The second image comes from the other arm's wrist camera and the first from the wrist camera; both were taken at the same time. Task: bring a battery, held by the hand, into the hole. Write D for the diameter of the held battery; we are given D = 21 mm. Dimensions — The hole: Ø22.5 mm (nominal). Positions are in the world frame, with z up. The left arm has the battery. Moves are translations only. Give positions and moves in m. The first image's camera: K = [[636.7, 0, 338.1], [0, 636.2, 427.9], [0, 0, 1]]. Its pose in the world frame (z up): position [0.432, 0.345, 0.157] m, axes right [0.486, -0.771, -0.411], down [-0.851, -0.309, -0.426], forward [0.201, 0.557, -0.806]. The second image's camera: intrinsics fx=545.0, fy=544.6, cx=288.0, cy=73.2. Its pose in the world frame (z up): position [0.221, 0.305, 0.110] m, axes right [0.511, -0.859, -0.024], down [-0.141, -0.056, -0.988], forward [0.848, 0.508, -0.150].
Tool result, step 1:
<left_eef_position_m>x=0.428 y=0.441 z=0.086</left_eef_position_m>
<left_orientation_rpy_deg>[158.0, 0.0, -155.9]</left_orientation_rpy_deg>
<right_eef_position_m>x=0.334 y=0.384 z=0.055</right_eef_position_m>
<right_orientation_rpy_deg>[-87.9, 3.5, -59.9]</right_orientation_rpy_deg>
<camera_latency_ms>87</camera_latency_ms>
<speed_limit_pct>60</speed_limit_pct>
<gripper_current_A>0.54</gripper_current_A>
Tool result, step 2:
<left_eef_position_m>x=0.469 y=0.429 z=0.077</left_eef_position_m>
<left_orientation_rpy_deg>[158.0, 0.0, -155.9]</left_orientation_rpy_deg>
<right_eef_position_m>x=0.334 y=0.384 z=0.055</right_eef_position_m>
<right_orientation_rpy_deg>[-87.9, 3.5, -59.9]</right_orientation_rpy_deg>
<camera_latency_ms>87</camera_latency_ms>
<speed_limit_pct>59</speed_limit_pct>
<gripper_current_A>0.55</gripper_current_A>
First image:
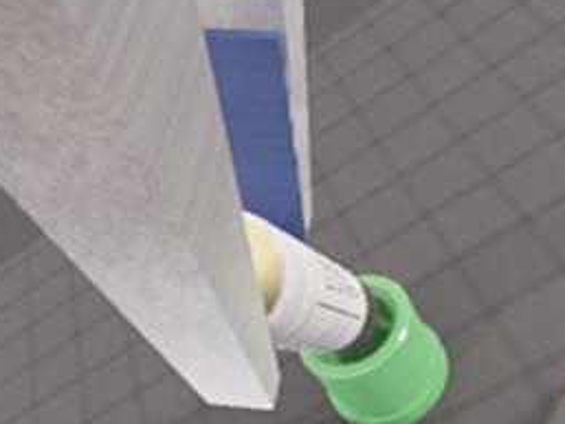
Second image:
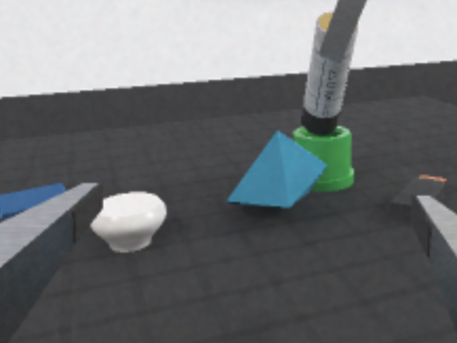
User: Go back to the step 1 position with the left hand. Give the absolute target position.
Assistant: x=0.428 y=0.441 z=0.086

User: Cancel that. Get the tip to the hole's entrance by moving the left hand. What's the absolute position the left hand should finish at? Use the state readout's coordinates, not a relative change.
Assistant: x=0.470 y=0.428 z=0.071

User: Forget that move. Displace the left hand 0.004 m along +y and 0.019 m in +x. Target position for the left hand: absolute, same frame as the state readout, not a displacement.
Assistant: x=0.488 y=0.433 z=0.077
